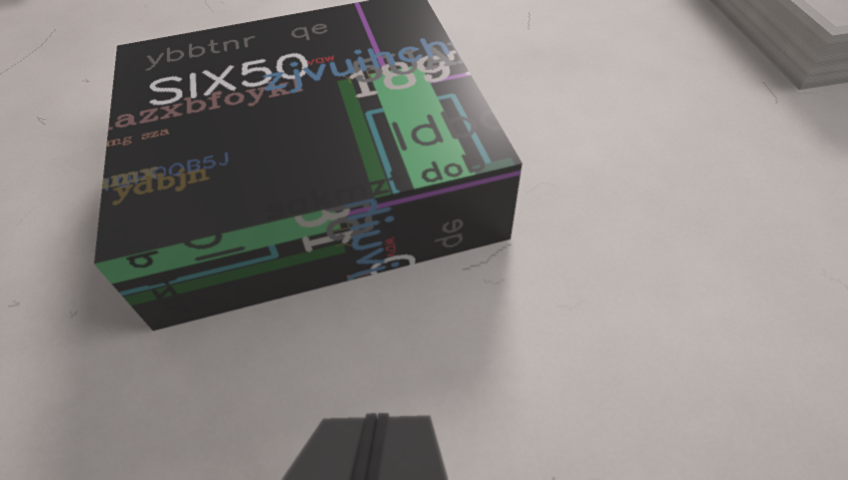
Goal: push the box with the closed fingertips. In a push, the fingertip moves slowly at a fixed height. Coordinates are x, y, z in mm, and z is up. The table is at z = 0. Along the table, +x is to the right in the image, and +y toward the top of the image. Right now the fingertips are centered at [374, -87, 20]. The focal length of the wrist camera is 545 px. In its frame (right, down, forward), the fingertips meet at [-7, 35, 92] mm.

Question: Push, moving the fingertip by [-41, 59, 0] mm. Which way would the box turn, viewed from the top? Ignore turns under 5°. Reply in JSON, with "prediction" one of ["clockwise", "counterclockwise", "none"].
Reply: {"prediction": "clockwise"}

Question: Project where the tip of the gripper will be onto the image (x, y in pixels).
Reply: [218, 197]

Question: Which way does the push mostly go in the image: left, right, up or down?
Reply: up

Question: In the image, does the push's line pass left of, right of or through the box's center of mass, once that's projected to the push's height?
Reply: Left of it
